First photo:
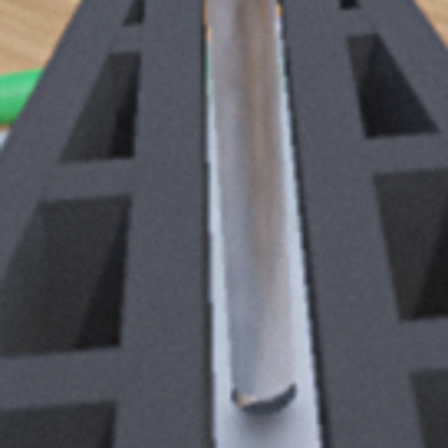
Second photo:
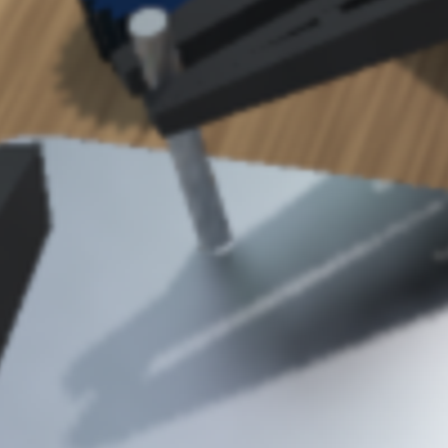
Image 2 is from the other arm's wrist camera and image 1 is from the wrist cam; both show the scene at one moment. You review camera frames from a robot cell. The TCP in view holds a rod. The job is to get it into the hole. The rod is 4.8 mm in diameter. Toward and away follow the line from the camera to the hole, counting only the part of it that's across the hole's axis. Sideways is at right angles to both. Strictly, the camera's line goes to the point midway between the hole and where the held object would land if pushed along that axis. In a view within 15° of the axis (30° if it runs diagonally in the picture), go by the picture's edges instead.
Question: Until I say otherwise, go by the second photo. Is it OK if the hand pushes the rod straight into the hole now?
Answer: Yes. It's lined up and straight, so slide it straight in.
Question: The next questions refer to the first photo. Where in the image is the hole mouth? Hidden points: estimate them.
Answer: [263, 392]
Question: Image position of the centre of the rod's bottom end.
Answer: [263, 377]
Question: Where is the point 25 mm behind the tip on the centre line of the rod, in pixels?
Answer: [245, 73]
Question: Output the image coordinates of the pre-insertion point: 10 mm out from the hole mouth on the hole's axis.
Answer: [257, 275]
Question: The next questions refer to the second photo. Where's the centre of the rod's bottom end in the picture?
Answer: [214, 236]
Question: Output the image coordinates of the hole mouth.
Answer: [216, 242]
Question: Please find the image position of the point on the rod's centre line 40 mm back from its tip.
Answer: [159, 57]
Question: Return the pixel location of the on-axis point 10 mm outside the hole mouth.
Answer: [203, 200]
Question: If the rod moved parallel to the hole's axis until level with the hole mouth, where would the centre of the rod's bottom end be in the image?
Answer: [216, 242]
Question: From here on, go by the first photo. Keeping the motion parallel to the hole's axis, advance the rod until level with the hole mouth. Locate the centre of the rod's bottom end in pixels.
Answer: [263, 393]
